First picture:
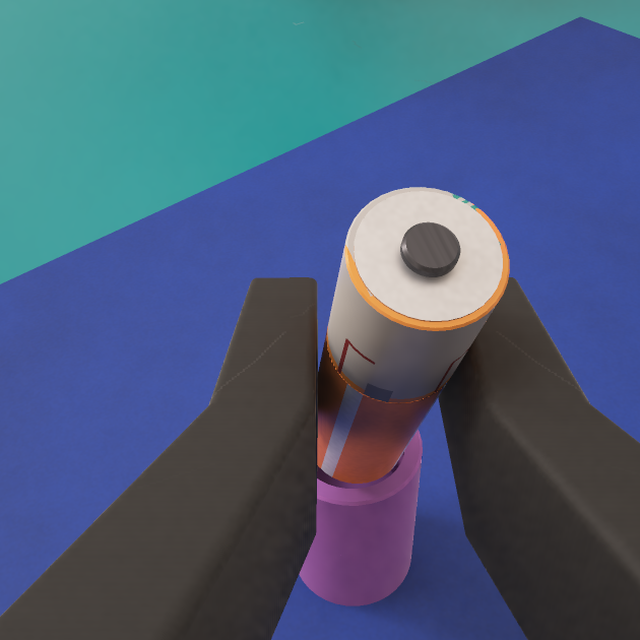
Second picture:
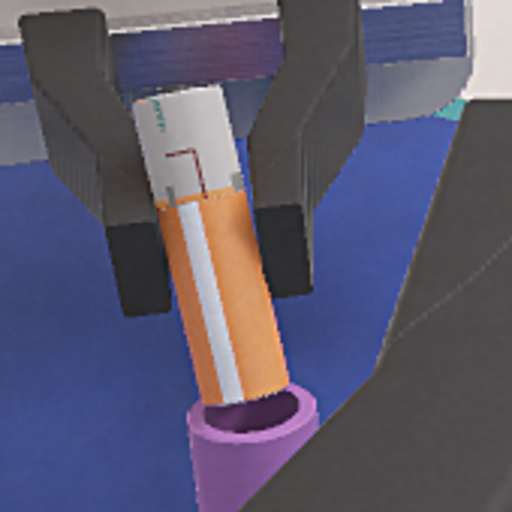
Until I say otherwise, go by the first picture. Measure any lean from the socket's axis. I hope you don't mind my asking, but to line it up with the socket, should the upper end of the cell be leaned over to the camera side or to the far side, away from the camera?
Far side
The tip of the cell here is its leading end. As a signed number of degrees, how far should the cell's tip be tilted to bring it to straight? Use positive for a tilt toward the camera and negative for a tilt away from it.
+19°
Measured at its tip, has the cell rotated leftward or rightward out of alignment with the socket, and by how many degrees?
Leftward, 7°
